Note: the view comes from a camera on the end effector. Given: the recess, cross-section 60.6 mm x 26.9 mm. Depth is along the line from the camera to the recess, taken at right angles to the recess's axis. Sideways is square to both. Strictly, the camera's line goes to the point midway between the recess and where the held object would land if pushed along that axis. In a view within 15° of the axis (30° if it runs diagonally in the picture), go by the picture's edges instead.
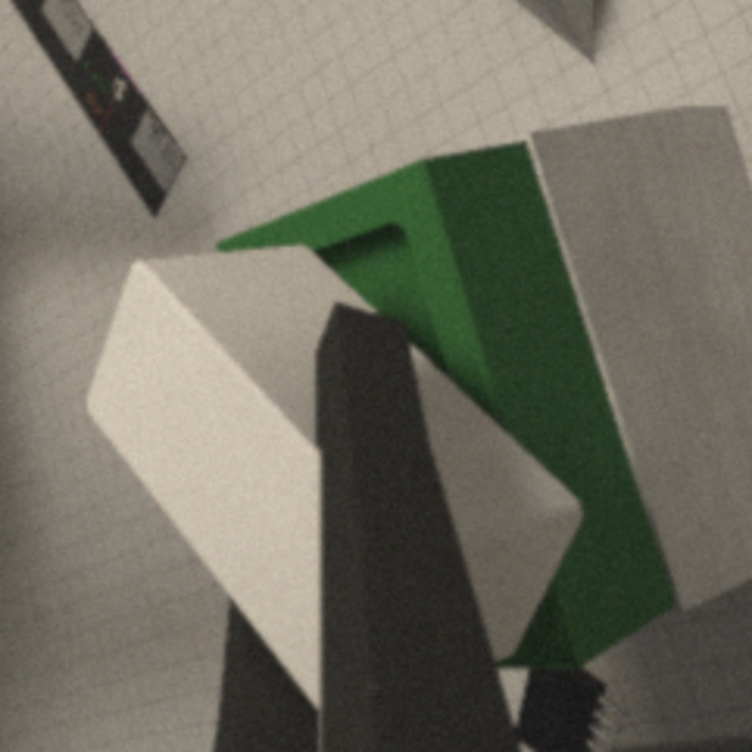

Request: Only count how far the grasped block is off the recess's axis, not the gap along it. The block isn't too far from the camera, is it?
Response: No, it isn't.
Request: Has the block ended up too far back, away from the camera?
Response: No
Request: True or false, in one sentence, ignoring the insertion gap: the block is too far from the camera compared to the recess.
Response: False, it is not too far from the camera.
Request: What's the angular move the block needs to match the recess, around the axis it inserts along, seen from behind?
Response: 43 degrees clockwise
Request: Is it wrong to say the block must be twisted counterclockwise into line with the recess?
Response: Yes
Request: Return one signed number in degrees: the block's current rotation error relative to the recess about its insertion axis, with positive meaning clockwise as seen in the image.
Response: -43
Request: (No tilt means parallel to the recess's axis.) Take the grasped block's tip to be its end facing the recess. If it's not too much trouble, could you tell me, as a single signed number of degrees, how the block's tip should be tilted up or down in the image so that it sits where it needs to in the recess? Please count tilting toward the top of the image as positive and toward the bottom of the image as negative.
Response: +5°
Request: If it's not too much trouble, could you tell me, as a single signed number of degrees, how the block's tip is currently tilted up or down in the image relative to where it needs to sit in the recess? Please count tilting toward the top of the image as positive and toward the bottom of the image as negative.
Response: -5°
